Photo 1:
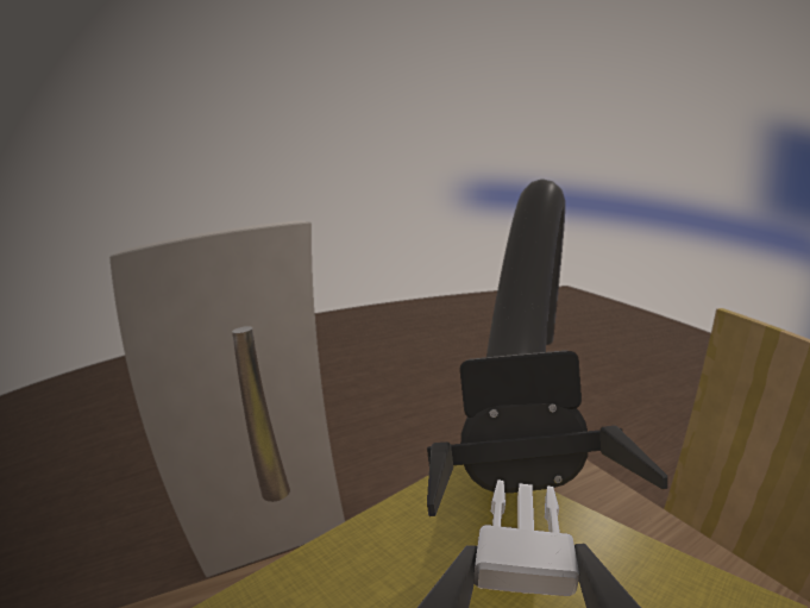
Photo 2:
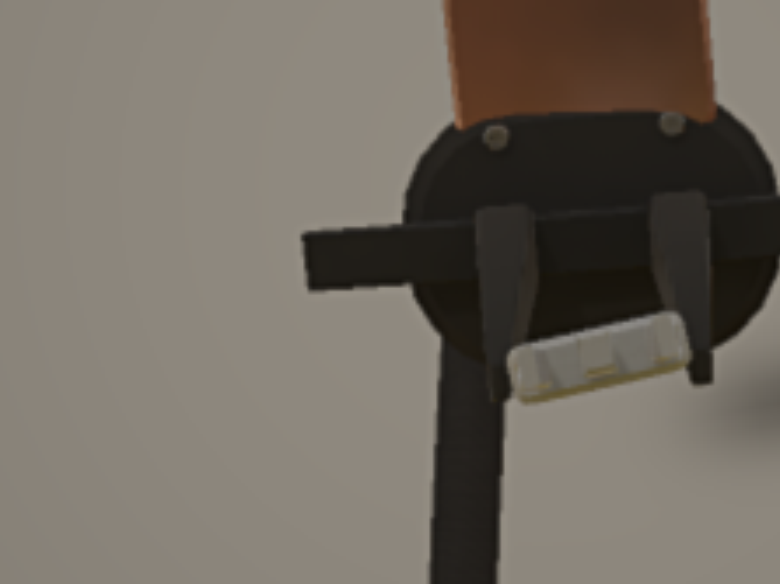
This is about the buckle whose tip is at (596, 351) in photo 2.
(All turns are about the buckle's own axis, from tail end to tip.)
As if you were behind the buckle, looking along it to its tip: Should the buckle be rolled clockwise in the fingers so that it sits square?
no
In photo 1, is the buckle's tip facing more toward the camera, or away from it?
away
